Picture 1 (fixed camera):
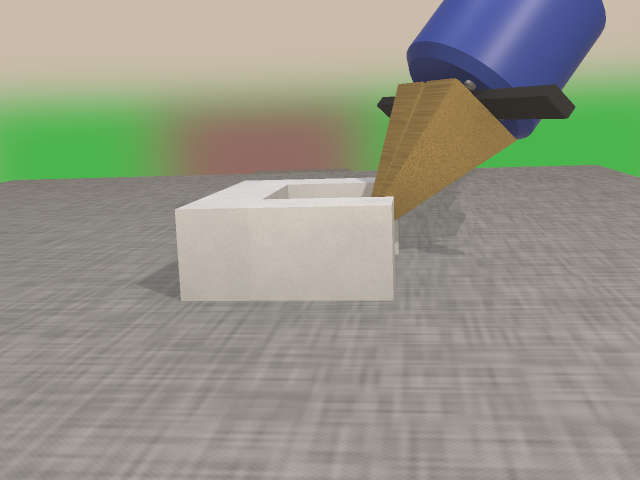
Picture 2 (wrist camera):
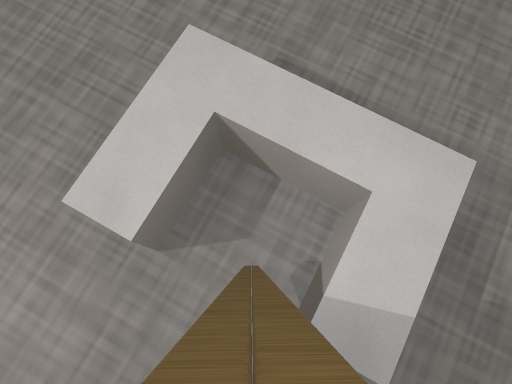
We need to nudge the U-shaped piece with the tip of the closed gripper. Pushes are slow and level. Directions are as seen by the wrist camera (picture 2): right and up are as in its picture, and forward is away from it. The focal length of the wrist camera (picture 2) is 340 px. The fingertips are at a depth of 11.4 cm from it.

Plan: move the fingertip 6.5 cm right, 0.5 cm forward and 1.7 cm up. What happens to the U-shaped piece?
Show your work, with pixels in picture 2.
The push goes from (251, 273) to (435, 221).
In picture 2, it goes mostly right.
The center of mass is at (279, 178).
The push's line passes below the center of mass.
Pushing right, below the center of mass, turns it counterclockwise.
Answer: It slides, and turns counterclockwise by about 45° (seen from above).
